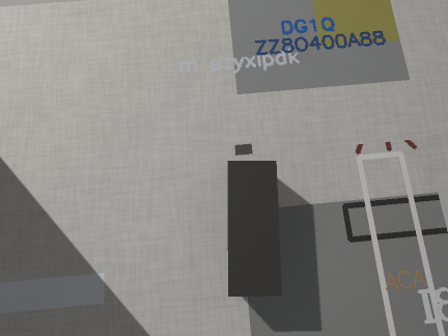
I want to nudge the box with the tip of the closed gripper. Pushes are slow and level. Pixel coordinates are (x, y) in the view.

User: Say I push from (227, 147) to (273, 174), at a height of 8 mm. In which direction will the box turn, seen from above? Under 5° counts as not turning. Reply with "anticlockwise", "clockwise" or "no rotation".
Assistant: clockwise
